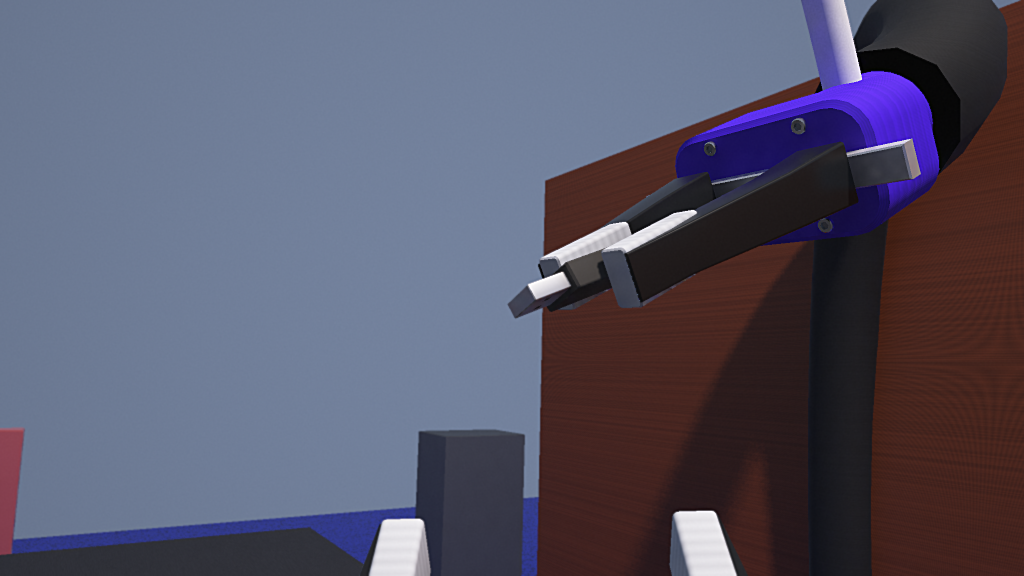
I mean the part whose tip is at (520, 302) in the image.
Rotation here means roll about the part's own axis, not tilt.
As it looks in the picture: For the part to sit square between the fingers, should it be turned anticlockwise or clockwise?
Clockwise
